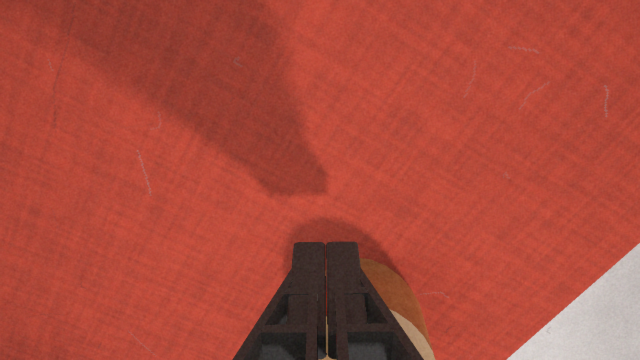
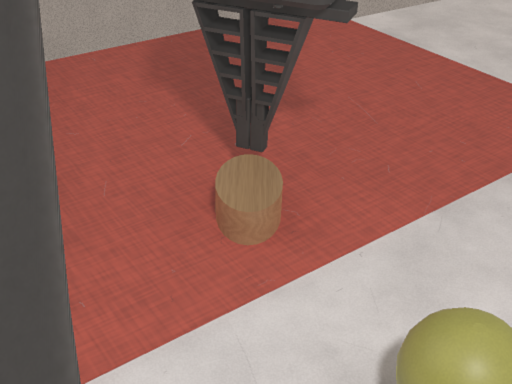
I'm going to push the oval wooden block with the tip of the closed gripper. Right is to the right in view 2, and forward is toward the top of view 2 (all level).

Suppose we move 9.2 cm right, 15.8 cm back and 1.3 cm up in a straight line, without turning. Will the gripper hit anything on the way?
Yes.
